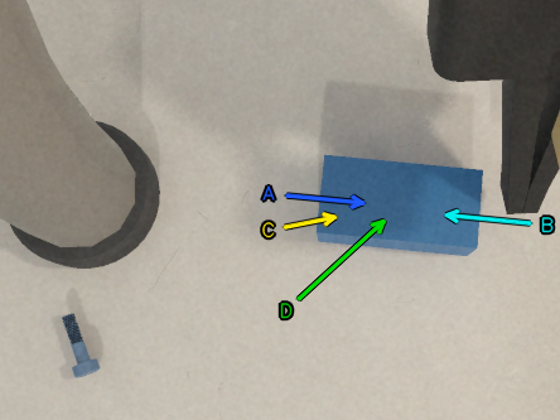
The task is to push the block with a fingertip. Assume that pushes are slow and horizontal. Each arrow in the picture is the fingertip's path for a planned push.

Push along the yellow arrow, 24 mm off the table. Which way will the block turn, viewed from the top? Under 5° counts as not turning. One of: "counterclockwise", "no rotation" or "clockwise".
no rotation
